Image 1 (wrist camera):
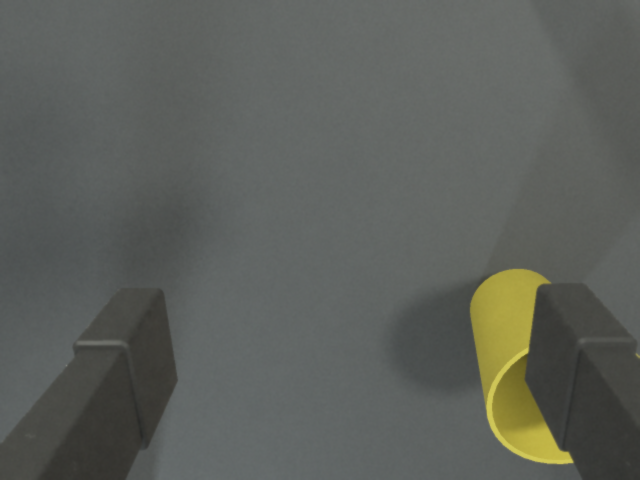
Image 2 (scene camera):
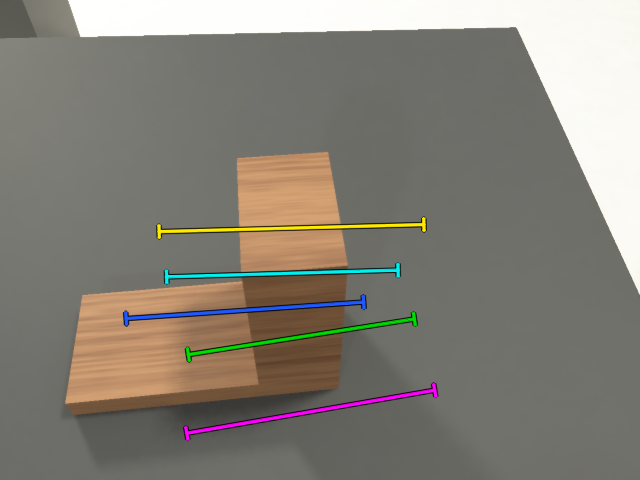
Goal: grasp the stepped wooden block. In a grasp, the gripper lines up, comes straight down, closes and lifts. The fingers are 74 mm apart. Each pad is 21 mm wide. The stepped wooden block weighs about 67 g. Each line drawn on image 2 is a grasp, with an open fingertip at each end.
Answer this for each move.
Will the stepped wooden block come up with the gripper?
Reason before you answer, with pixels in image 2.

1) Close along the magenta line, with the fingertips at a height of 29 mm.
Open fingertips: (186, 433) and (434, 390)
Way in: clear.
Between the pads: nothing. They close 8 mm to the side of it.
Answer: No
